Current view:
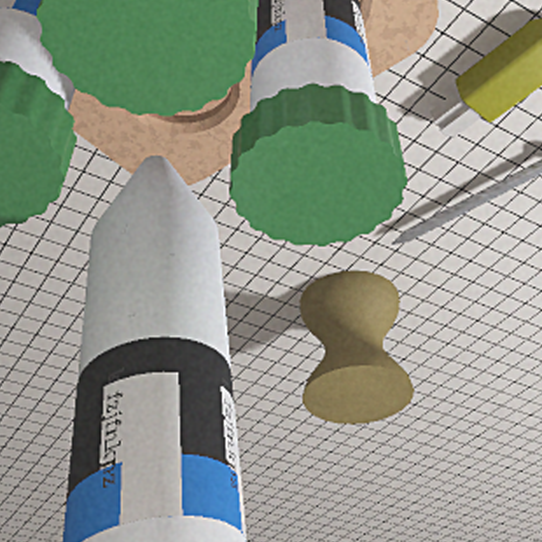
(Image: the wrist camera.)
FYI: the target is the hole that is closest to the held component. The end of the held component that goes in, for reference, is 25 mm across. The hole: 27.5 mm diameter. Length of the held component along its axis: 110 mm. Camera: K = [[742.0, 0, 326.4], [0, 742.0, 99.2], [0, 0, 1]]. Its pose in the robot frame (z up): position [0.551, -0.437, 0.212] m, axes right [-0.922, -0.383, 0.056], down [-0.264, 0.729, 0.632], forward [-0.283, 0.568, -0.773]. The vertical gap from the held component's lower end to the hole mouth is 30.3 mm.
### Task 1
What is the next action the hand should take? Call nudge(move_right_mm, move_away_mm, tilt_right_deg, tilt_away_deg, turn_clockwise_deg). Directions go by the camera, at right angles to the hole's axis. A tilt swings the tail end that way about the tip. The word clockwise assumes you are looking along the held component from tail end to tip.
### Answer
nudge(2.3, 1.3, -6, 4, 0)
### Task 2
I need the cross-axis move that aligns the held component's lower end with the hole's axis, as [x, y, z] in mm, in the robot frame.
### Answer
[-2.5, 1.0, 0.0]
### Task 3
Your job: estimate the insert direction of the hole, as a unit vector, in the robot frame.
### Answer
[0.00, 0.00, -1.00]
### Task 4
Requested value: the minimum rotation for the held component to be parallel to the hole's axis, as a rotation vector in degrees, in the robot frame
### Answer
[-5, 6, 0]
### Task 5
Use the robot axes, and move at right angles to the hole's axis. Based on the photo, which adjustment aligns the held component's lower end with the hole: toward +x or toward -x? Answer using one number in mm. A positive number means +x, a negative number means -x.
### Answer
-2.5
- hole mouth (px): (178, 88)
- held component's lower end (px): (155, 165)
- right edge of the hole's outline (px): (231, 96)
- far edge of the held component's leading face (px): (154, 176)
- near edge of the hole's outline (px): (185, 45)
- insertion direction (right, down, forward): [-0.06, -0.63, 0.77]
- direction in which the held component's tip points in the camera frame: [-0.18, -0.60, 0.78]
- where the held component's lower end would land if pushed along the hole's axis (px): (170, 82)
